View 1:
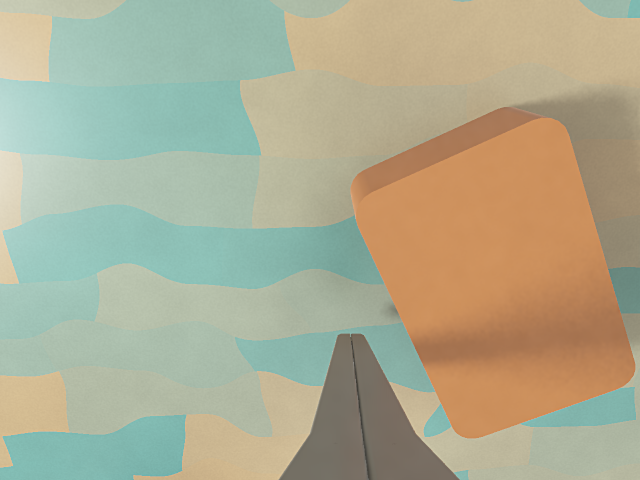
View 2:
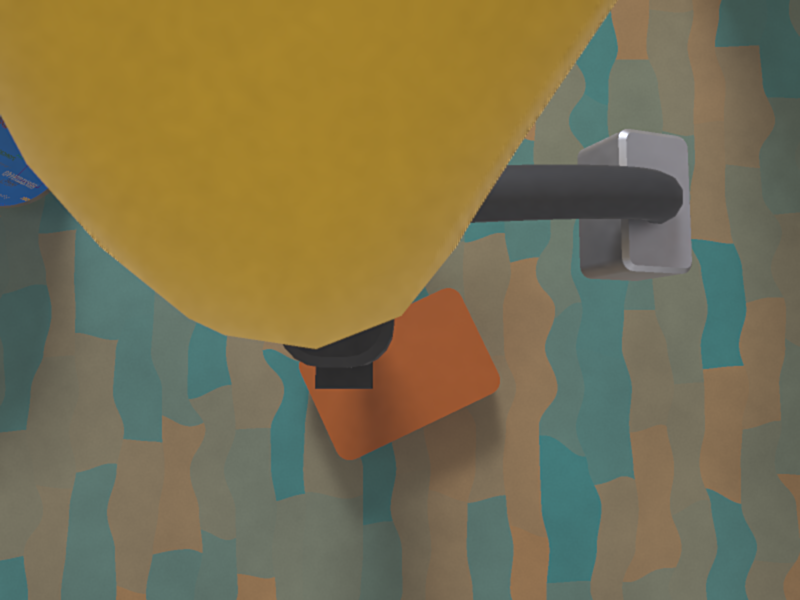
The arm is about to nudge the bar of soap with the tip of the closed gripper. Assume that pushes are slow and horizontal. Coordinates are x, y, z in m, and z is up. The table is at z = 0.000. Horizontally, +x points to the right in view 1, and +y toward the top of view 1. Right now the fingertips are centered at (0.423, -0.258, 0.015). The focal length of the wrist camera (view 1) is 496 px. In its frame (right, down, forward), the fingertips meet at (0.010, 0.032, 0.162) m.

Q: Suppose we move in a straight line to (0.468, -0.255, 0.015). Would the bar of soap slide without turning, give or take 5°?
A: No.

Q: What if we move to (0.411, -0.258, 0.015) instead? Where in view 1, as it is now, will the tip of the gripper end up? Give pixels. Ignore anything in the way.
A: (315, 338)
